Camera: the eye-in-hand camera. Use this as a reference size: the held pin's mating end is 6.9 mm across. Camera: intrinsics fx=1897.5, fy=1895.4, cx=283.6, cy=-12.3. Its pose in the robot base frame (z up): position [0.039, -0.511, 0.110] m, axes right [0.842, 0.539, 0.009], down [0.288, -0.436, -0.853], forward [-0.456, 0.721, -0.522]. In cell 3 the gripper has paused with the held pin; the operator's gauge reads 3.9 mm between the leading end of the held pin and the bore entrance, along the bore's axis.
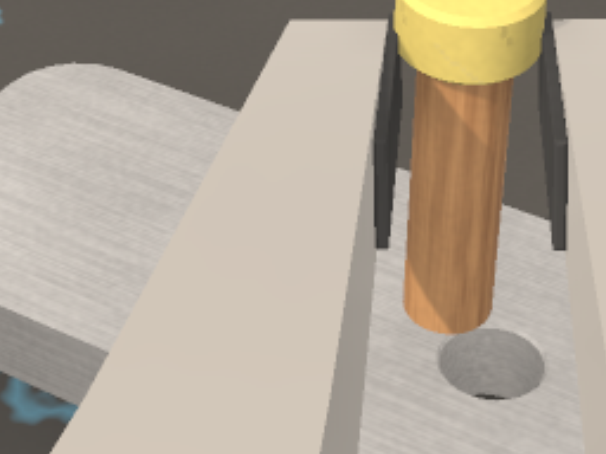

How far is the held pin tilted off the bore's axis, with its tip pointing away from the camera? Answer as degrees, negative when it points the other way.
2.7
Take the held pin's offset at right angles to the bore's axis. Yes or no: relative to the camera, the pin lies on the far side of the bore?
Yes
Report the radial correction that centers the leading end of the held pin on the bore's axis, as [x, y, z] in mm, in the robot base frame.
[4.2, 0.0, 0.0]
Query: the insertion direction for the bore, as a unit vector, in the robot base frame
[0.00, 0.00, -1.00]
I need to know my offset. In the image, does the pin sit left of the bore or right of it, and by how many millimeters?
Left of it, 4 mm
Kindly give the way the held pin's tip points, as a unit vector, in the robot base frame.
[-0.02, 0.04, -1.00]
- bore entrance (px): (492, 360)
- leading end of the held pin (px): (447, 302)
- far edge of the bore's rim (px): (494, 326)
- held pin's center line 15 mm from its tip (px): (458, 152)
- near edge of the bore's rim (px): (489, 397)
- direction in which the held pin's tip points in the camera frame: [-0.01, 0.83, 0.56]
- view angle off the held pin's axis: 46.6 deg
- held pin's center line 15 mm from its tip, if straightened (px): (458, 146)
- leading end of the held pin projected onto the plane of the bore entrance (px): (444, 340)
